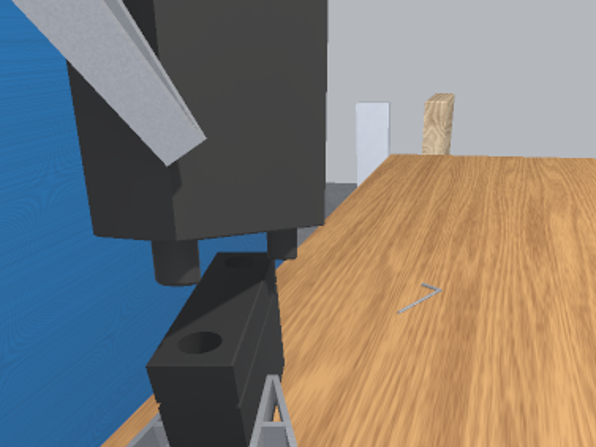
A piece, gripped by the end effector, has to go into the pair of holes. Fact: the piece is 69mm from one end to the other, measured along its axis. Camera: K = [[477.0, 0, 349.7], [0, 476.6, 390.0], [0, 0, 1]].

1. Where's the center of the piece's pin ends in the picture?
(239, 268)
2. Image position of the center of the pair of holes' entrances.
(223, 296)
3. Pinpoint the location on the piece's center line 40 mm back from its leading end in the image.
(229, 61)
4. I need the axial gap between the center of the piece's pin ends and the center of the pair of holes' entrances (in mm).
8.2 mm
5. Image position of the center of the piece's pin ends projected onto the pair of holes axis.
(217, 263)
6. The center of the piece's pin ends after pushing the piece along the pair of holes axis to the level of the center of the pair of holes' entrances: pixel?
(244, 301)
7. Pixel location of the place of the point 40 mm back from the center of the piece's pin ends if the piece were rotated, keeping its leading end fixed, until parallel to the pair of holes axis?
(209, 54)
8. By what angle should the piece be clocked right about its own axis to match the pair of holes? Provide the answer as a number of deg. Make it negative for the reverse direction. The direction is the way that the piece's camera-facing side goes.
+18
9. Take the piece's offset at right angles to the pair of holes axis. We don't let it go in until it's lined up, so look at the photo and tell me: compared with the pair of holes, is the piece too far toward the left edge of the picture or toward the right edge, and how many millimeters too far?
Toward the right edge, 4.8 mm
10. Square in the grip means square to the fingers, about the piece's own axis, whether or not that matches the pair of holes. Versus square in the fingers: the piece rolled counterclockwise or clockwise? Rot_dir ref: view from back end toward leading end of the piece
clockwise
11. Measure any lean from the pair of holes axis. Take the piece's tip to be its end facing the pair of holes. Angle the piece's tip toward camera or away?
away
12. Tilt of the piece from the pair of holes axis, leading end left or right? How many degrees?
left, 6°
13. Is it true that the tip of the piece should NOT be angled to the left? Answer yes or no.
yes
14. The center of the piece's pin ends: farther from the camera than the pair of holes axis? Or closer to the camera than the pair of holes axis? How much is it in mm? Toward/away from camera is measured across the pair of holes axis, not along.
closer, 4.4 mm
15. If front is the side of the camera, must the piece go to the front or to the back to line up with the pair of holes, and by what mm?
To the back, 4.4 mm.
